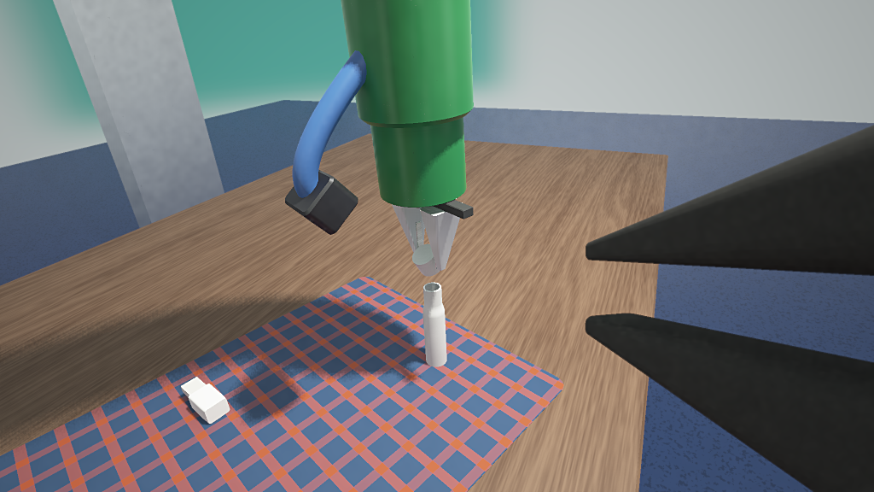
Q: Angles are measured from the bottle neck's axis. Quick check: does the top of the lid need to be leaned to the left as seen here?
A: No.
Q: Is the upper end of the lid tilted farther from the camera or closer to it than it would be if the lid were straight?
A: closer
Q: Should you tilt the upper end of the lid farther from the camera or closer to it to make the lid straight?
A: farther
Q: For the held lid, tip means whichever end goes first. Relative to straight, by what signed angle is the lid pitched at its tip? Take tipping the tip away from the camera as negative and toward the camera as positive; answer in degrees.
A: -20°
